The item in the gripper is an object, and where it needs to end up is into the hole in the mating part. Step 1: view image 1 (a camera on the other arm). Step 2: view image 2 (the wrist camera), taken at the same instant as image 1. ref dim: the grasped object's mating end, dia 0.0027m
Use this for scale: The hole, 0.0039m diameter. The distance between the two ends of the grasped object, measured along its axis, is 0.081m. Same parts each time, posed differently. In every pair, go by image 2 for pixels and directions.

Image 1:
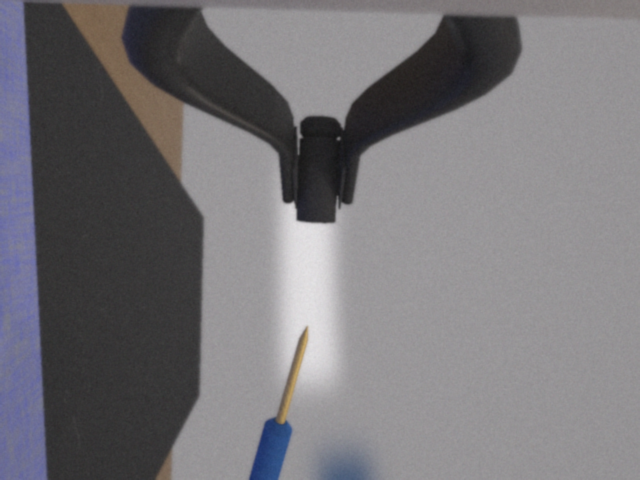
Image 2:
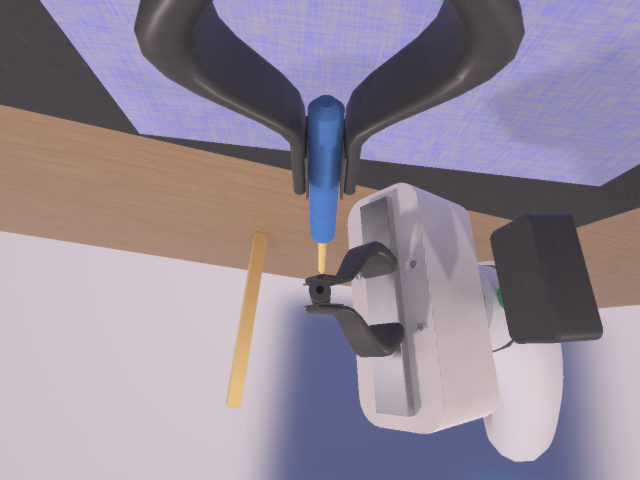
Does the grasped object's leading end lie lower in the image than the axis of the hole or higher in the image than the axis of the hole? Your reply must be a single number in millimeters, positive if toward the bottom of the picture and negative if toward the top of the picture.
-1
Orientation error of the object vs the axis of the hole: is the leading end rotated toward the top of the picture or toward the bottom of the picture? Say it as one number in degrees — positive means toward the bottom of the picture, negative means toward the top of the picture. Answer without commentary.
+13.0
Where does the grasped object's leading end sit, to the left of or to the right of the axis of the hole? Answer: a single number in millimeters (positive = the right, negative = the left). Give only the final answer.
+1
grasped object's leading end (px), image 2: (321, 273)
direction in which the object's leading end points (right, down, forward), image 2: [-0.01, 0.52, 0.85]

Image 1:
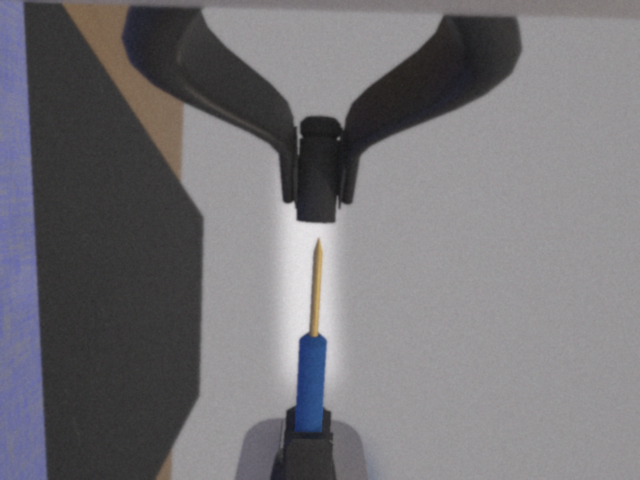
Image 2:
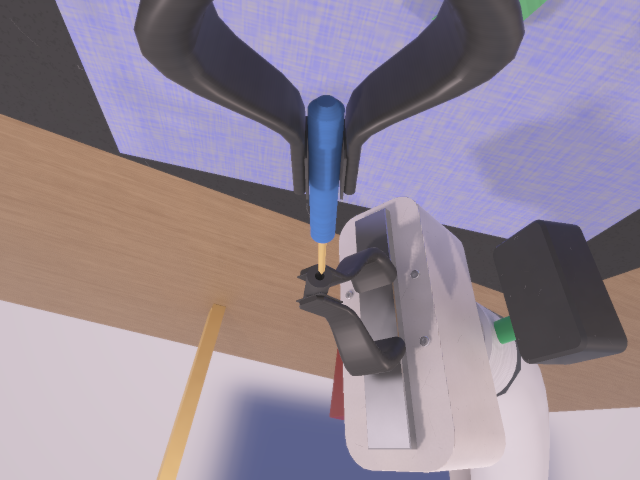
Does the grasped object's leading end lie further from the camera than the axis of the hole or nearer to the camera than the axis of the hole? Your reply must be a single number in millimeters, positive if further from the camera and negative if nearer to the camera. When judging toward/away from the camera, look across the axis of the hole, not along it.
-1
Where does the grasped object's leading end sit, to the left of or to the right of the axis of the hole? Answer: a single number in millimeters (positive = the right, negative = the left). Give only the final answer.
+1
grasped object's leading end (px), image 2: (321, 273)
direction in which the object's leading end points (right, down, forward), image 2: [-0.01, 0.52, 0.85]

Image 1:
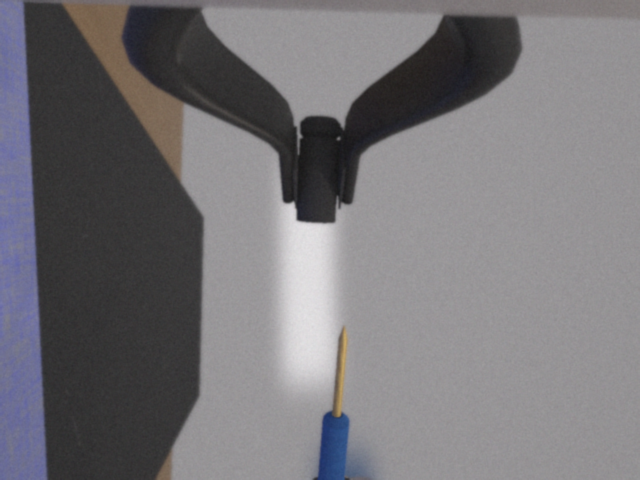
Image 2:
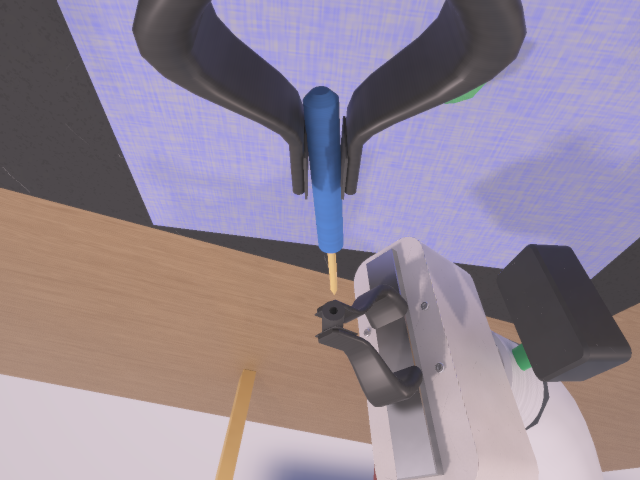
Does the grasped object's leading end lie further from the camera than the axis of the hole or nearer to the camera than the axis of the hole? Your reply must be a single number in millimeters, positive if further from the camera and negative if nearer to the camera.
-9
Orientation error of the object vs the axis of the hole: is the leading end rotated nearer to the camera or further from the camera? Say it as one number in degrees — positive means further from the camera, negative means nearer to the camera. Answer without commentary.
-0.3
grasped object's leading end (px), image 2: (334, 294)
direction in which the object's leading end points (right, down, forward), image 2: [0.07, 0.66, 0.75]
